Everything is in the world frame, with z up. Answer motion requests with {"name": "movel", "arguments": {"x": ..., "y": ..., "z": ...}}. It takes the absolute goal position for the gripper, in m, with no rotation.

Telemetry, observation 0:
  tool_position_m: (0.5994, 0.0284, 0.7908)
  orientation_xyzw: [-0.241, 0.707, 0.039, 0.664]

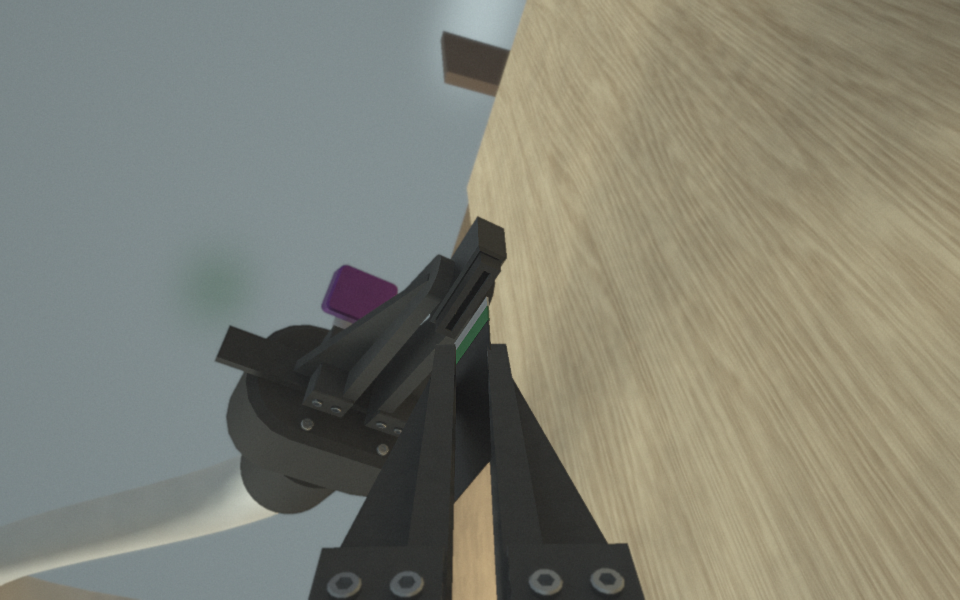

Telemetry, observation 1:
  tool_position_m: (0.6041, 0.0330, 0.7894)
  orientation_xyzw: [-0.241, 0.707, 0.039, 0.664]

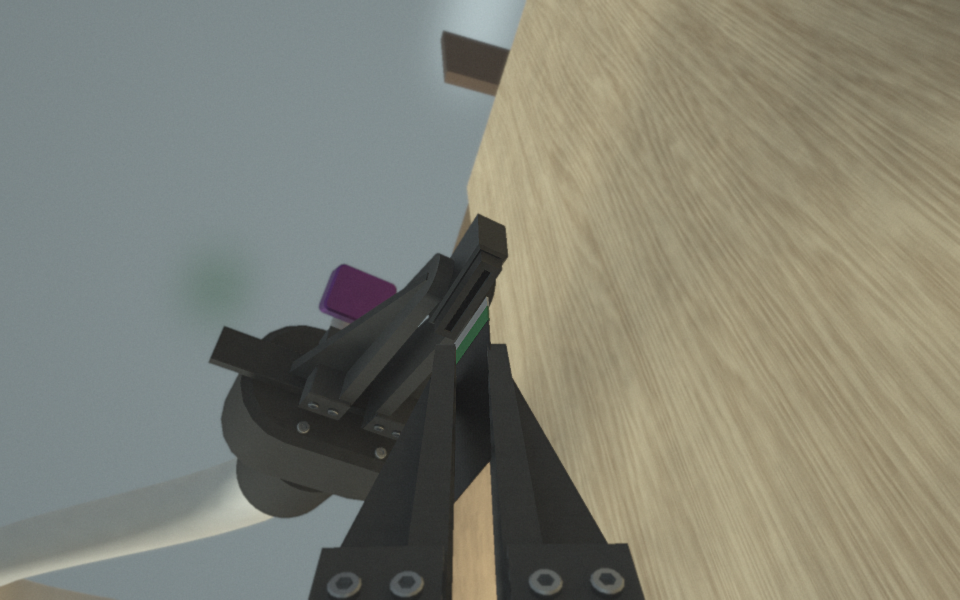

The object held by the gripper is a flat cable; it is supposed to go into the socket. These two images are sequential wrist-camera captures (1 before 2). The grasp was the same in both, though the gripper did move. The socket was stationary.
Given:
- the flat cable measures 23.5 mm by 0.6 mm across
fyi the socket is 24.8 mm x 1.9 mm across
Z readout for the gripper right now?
0.7894 m
